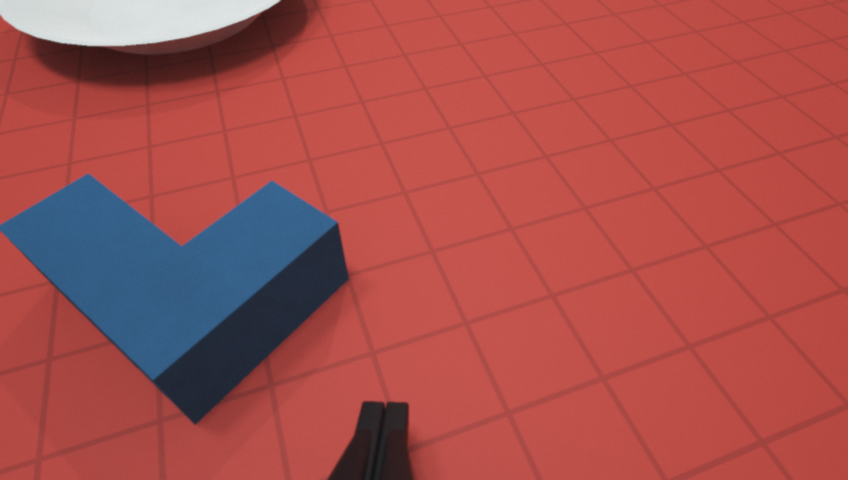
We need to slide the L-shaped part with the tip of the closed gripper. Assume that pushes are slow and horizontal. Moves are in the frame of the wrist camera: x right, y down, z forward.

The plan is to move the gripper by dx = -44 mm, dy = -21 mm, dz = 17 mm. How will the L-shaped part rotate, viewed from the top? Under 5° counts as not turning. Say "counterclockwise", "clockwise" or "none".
none

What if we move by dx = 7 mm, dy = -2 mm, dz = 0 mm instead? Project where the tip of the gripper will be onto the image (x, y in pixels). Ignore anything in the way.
(413, 408)

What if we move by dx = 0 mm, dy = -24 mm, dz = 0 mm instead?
(385, 318)
